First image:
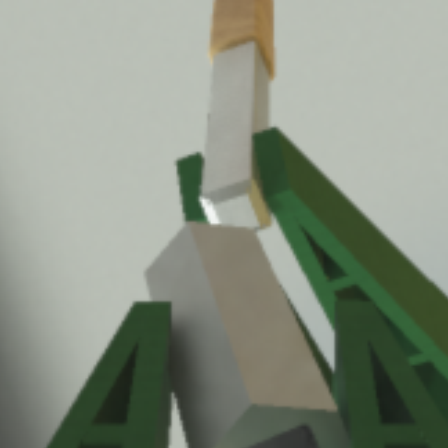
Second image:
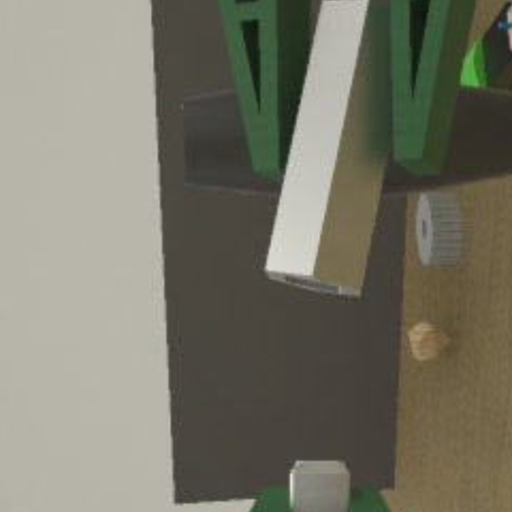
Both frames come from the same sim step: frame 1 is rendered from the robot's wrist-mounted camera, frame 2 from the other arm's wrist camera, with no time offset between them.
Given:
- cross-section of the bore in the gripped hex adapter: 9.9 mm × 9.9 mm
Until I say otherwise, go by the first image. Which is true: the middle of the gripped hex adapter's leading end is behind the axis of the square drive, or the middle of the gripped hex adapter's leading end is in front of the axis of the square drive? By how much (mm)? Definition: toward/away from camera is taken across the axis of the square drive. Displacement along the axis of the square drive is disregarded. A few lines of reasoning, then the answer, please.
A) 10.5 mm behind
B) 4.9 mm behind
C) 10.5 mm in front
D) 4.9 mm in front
The first image: leading end at (210, 278), square drive at (235, 215)
The second image: leading end at (313, 284), square drive at (320, 461)
Let g be the gap along the axis, d the offset away from the first image's camera, and s the offset to the right in the first image
s ≈ -3.4 mm
In the first image it looks 8.9 mm out along the axis: 0.45 g + 0.89 d + 0.01 s = 8.9
In the second image it looks 29.9 mm out along the axis: 1.0 g - 0.04 d - 0.02 s = 29.9
Solving: g = 29.6 mm, d = -4.9 mm
=> D

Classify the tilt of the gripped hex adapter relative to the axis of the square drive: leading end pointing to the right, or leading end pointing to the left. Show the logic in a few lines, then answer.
Leading end at (210, 278)
30 mm back along its center line: (248, 385)
If it were straight, that would be at (201, 402)
The difference has a component of 45.8 px to the right
At about 8.33 px/mm, that's 45.8 / 8.33 = 5.5 mm
Its rear end leans asin(5.5 / 30) = 11° that way, so its leading end points to the left
=> left

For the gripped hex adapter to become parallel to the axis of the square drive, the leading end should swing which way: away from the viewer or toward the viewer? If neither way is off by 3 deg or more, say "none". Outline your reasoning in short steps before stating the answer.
Leading end at (210, 278)
30 mm back along its center line: (248, 385)
If it were straight, that would be at (201, 402)
The difference has a component of 16.4 px toward the viewer
At about 7.21 px/mm, that's 16.4 / 7.21 = 2.3 mm
Its rear end leans asin(2.3 / 30) = 4° that way, so its leading end points away from the viewer
=> toward
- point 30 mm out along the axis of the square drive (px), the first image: (232, 311)
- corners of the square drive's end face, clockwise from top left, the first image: (204, 202), (250, 187), (266, 228), (221, 243)
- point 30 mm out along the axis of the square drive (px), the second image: (320, 278)
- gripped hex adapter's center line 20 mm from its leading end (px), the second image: (336, 173)
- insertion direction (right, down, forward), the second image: [0.00, 0.99, -0.17]
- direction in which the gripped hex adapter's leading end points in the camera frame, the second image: [-0.20, 0.97, -0.16]
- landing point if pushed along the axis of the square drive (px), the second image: (313, 459)
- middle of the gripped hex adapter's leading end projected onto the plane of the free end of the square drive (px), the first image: (216, 186)

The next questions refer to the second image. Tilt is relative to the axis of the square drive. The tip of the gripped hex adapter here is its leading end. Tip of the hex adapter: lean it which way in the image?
Right

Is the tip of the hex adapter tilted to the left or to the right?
The tip is tilted to the left.
